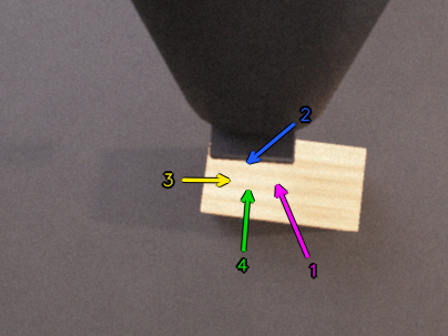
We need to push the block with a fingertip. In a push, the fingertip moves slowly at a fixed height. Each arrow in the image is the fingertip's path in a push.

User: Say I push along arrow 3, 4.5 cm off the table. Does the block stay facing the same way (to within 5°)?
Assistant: Yes
